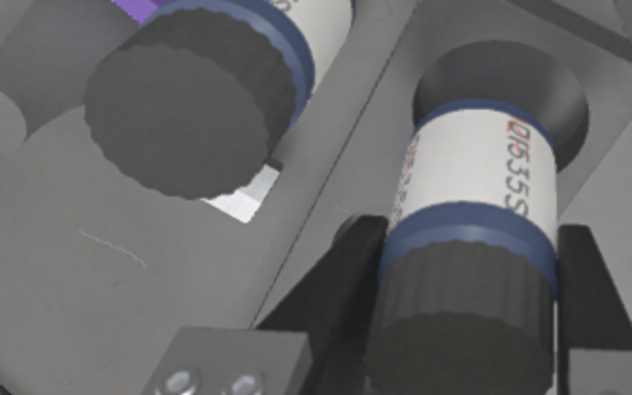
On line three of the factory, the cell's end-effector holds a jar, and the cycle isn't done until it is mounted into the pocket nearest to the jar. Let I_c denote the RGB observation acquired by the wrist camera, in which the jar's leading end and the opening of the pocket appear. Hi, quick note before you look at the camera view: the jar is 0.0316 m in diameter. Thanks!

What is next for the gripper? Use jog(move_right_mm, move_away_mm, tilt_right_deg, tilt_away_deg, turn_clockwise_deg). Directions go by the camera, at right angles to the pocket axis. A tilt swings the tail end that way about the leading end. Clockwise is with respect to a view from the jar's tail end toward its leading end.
jog(2.8, -6.9, -2, -5, 0)

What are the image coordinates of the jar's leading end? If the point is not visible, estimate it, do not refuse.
(482, 148)

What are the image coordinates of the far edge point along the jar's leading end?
(476, 192)

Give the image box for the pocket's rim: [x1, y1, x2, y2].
[411, 40, 588, 187]

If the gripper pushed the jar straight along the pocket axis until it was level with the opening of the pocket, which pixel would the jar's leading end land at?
(483, 141)
